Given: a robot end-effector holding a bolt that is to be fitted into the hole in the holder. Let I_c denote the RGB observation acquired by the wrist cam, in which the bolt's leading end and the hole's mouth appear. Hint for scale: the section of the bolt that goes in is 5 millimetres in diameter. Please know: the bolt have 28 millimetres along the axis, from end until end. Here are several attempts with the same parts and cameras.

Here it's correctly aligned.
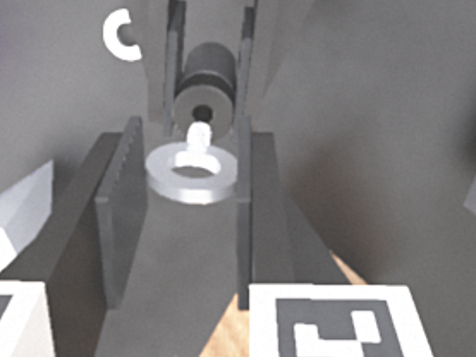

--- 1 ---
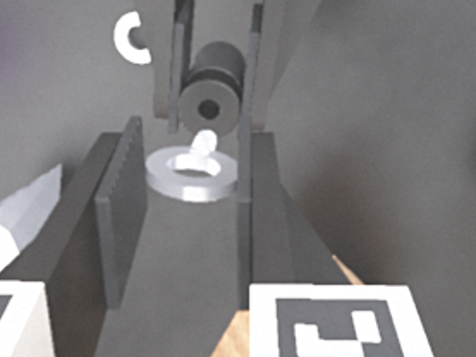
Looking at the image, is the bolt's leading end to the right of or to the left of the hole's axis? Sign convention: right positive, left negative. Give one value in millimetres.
+1.1

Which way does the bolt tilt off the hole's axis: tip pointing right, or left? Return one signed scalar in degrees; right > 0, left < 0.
+4

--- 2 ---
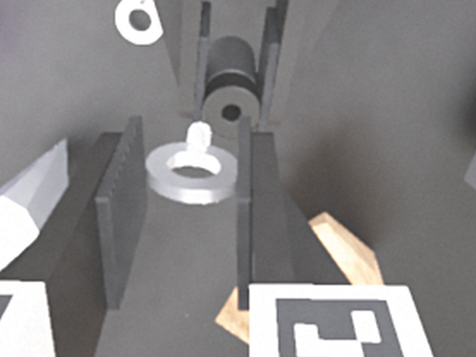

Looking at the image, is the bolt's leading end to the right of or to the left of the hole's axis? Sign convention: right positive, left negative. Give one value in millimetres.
-7.8

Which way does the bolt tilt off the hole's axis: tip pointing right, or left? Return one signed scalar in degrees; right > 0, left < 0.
+2

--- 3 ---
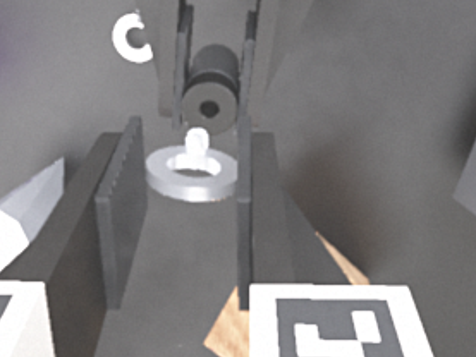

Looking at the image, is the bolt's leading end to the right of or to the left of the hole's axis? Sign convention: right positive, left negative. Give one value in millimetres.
-1.8

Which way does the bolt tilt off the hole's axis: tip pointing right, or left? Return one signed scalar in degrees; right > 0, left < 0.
-1

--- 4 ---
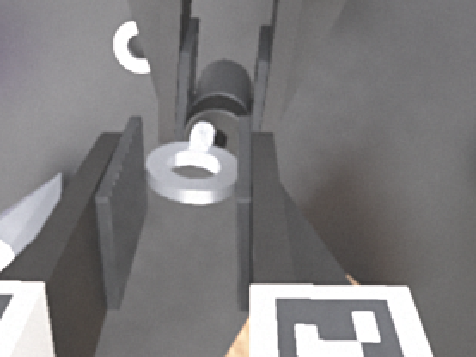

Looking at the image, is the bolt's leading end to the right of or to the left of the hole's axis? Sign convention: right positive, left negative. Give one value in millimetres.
-3.2

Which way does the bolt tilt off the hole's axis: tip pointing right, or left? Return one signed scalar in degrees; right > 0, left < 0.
+1
